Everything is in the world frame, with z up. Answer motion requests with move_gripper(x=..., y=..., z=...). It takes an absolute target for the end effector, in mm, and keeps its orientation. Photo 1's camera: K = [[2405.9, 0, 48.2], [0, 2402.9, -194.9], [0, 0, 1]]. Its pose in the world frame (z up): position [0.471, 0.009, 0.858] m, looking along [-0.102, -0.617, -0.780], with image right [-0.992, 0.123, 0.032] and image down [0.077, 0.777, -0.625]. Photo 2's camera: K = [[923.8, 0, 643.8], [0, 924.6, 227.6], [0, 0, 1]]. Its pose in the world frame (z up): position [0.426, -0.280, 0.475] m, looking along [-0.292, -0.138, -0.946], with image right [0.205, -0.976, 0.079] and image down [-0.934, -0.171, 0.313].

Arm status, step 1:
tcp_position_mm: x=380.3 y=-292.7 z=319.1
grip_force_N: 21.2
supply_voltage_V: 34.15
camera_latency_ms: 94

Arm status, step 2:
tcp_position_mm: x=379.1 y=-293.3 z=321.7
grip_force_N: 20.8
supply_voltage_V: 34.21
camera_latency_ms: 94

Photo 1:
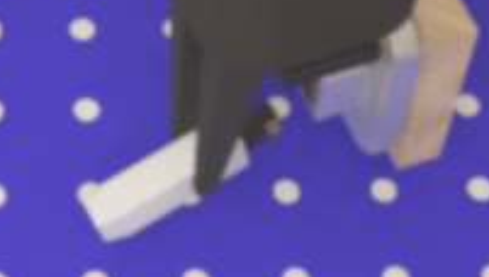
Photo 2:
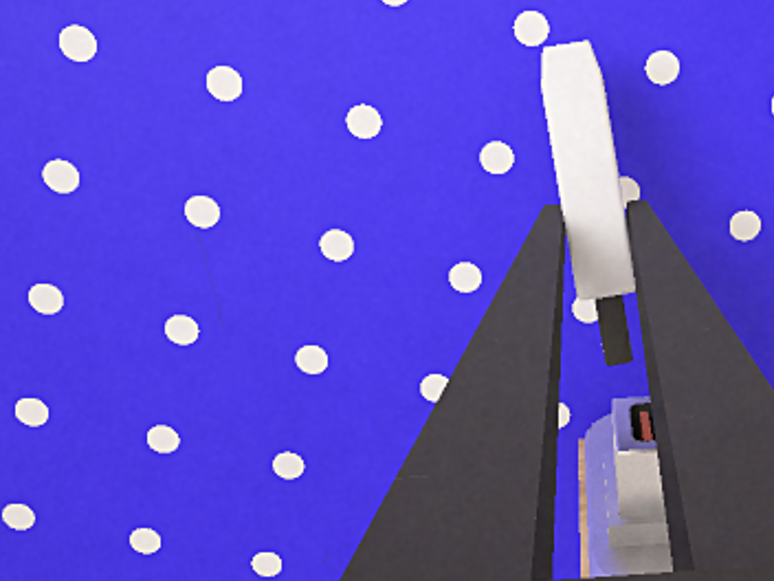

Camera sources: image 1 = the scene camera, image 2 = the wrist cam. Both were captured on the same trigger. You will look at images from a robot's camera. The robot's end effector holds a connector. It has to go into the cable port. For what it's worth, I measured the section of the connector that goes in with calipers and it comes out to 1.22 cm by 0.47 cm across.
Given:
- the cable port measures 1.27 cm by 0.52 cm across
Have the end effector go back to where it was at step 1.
move_gripper(x=380.3, y=-292.7, z=319.1)
